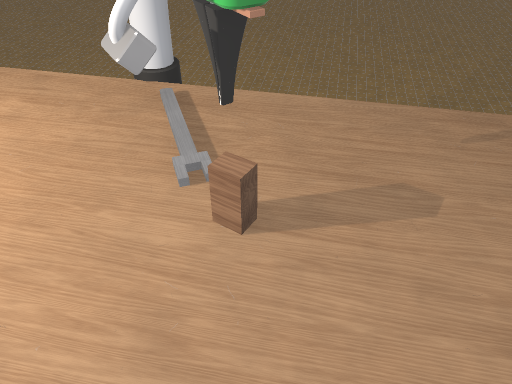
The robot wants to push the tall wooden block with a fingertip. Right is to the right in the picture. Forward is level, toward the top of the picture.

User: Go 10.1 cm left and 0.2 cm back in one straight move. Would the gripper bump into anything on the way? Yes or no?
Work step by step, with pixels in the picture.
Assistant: Path of the gripper's tip: (226, 103) to (135, 103)
Height above the table: 10.7 cm to 10.7 cm
Nothing is in the way.
Answer: No
